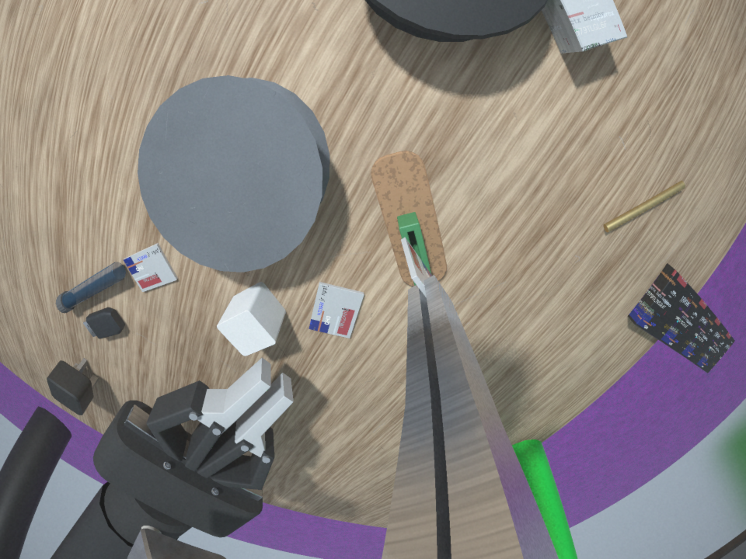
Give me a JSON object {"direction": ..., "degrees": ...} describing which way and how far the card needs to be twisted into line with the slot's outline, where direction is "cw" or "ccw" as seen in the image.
{"direction": "cw", "degrees": 19}
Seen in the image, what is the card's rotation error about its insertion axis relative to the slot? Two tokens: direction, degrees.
anticlockwise 19
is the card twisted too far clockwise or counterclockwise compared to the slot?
counterclockwise
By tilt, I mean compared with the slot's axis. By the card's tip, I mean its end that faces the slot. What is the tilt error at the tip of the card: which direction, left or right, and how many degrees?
Left, 2°
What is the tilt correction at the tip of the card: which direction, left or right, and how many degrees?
Right, 2°
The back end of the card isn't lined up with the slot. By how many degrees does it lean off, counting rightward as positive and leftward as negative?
+2°
